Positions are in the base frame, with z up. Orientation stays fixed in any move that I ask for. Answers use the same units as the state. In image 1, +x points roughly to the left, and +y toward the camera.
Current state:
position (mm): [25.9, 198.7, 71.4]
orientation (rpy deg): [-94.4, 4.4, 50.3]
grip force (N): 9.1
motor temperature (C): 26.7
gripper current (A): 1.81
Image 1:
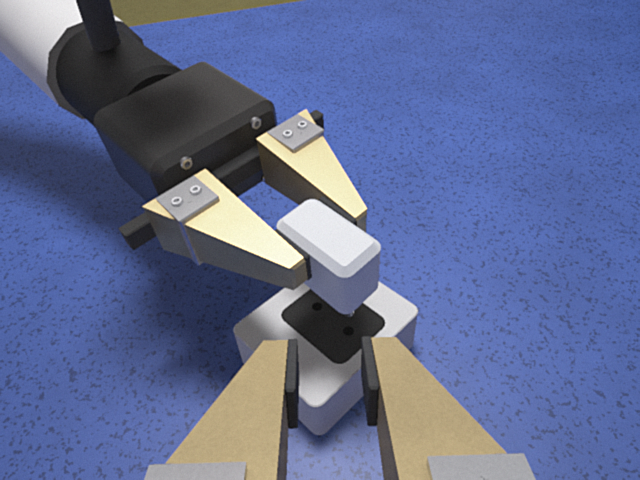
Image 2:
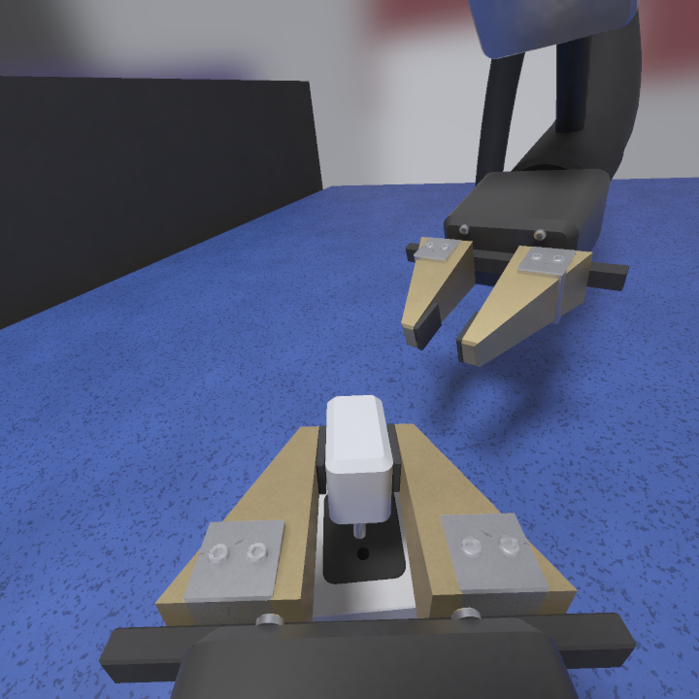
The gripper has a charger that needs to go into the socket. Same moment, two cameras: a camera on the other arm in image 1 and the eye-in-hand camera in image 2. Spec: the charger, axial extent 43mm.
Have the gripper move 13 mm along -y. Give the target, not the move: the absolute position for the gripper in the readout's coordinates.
[25.9, 185.7, 71.4]

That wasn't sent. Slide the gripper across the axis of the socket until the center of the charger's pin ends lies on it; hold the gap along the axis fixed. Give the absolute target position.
[26.0, 198.9, 71.4]
